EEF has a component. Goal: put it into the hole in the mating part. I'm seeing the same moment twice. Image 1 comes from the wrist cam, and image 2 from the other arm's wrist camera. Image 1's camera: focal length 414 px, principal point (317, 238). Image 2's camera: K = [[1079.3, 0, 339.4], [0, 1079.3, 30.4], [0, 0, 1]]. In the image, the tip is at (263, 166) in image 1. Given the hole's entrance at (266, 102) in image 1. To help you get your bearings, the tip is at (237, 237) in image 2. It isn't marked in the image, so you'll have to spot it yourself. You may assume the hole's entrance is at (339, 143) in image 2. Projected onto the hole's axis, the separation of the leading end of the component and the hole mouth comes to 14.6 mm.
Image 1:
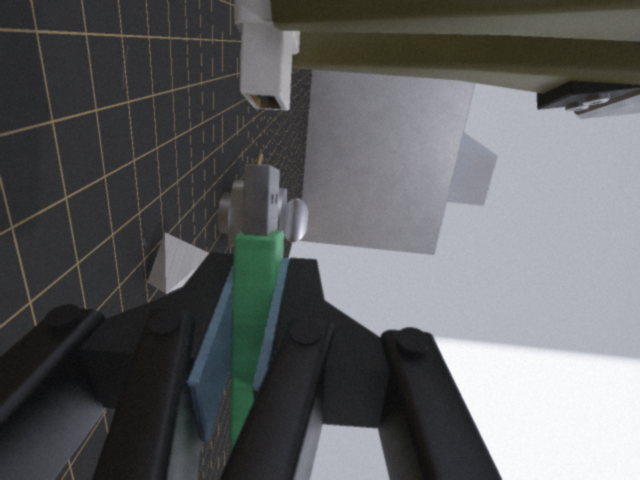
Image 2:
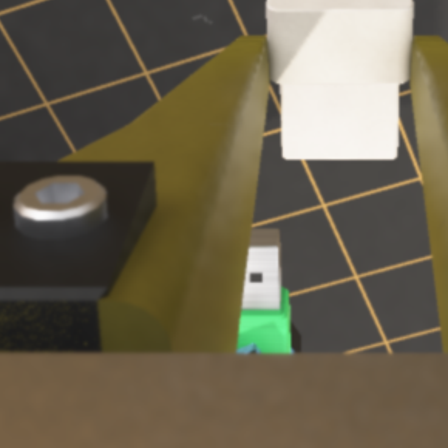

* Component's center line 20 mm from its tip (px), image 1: (259, 275)
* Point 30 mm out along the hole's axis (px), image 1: (260, 241)
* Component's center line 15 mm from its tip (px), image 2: (242, 316)
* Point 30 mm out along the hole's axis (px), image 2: (339, 306)
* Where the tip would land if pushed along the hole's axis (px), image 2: (233, 153)
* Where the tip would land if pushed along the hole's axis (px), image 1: (266, 83)

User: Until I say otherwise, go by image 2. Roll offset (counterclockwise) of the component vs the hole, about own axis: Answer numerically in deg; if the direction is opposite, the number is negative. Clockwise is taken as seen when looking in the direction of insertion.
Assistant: 0

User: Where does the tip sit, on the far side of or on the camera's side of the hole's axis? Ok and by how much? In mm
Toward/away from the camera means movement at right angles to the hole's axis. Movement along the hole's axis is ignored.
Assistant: 1.6 mm to the camera's side

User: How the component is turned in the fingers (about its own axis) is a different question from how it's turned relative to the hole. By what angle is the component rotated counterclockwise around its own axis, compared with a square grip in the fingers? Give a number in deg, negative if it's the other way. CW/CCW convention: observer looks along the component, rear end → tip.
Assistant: 0

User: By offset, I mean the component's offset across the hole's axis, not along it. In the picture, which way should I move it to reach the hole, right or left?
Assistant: right

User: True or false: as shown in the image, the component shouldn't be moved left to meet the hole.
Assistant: True
